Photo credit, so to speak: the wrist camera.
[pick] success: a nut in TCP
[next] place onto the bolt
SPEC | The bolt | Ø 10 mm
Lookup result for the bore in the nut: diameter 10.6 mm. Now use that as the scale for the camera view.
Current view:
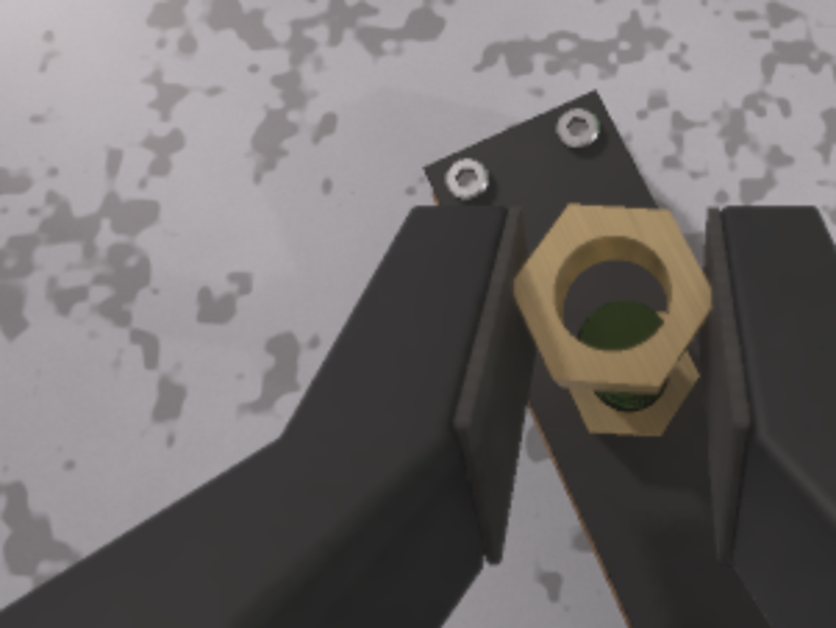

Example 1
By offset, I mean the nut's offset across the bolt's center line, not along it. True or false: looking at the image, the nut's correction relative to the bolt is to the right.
True

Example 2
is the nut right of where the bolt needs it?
no

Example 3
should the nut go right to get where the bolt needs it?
yes

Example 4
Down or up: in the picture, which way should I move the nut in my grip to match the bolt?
down
